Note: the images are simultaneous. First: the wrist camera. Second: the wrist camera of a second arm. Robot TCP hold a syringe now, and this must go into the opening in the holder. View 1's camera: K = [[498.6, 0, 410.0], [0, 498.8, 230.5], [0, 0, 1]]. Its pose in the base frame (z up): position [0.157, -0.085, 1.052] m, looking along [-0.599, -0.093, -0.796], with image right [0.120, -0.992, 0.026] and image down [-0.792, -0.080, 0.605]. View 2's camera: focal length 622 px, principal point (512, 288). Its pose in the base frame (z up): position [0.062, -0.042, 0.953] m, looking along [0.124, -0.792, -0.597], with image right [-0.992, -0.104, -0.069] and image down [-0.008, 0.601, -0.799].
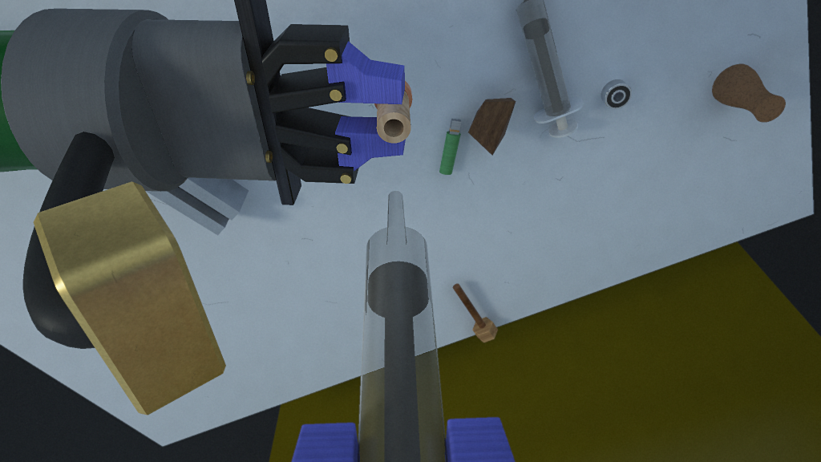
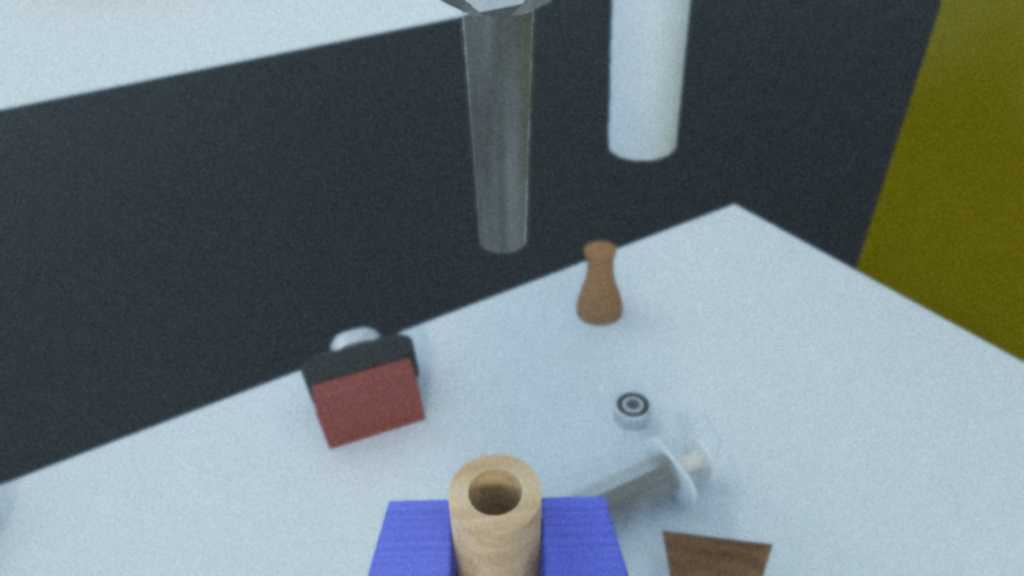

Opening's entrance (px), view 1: (393, 128)
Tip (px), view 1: (395, 196)
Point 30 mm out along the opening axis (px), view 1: (395, 173)
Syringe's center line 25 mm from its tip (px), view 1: (396, 250)
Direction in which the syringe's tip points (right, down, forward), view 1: [-0.04, -0.65, 0.76]
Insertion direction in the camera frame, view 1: [-0.04, -0.65, 0.76]
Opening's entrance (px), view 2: (495, 491)
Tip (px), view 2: (502, 240)
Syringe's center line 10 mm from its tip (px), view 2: (500, 146)
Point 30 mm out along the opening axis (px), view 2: (487, 322)
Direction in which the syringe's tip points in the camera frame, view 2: [0.01, 0.81, 0.59]
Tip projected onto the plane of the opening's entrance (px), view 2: (508, 491)
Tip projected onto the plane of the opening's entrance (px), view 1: (393, 132)
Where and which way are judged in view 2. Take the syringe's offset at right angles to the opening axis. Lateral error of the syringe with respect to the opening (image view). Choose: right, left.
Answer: Right
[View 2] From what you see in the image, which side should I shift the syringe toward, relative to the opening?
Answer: The left
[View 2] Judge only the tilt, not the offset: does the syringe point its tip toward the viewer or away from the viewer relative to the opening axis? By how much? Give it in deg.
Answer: 0 degrees
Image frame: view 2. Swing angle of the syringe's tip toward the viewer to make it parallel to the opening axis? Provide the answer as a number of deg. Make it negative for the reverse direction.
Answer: 0
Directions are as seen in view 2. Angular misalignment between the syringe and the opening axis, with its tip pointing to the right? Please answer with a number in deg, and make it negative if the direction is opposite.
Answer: 0
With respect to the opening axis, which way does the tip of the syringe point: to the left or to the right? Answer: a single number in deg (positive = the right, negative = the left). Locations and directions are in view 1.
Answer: 0
